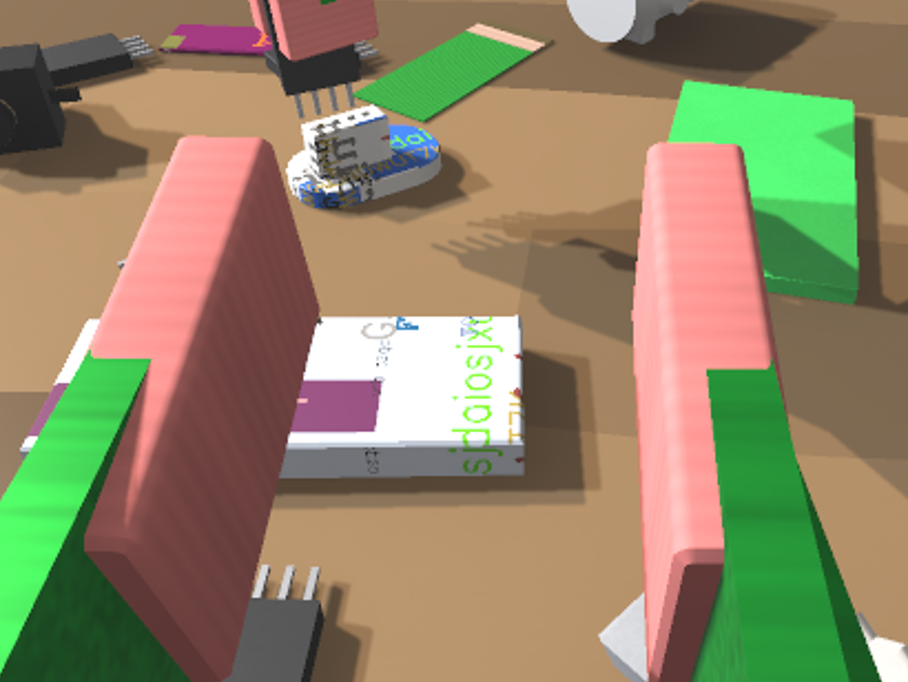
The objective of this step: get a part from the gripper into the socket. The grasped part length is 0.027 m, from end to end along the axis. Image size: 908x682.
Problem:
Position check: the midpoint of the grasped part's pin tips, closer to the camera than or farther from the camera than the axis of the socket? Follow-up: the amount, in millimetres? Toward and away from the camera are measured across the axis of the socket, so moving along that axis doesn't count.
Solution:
8.2 mm closer
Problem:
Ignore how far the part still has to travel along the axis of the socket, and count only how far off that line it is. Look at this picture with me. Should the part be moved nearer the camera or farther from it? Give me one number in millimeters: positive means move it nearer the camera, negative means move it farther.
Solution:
-8.2 mm
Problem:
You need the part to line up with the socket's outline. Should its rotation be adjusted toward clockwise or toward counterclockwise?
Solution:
It should be adjusted toward counterclockwise.
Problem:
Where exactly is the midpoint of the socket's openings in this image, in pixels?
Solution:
(344, 119)
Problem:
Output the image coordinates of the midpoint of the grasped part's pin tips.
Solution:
(327, 111)
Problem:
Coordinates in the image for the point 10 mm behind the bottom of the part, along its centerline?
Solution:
(318, 67)
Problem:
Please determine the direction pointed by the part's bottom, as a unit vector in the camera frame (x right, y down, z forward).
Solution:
[0.02, 0.75, 0.66]
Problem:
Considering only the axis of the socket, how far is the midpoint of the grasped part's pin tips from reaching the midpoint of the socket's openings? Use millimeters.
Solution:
6.7 mm
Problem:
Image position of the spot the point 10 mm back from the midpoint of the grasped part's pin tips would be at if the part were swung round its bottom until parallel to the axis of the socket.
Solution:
(320, 66)
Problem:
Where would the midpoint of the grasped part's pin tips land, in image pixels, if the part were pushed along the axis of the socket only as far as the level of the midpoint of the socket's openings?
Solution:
(331, 140)
